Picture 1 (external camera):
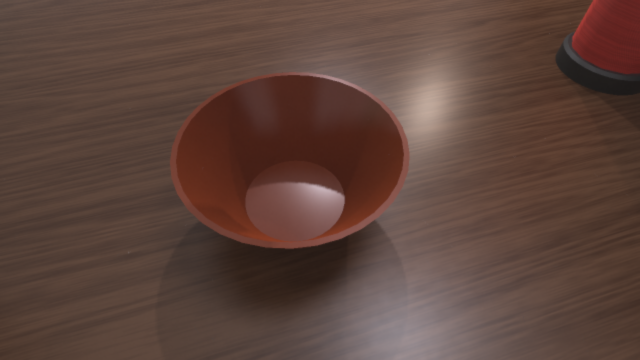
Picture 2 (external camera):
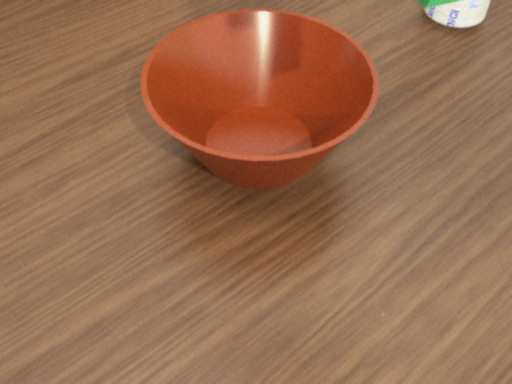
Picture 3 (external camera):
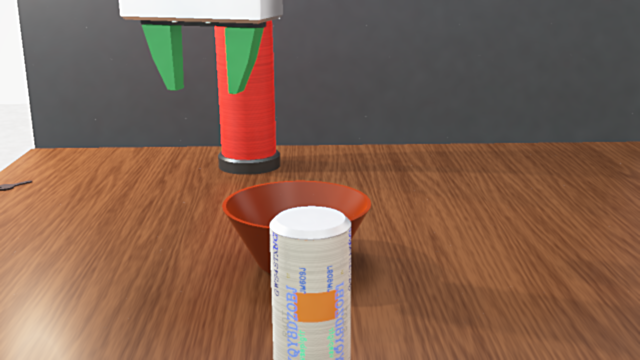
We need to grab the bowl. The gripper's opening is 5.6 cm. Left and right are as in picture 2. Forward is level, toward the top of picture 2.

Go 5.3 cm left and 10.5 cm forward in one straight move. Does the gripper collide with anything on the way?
No.
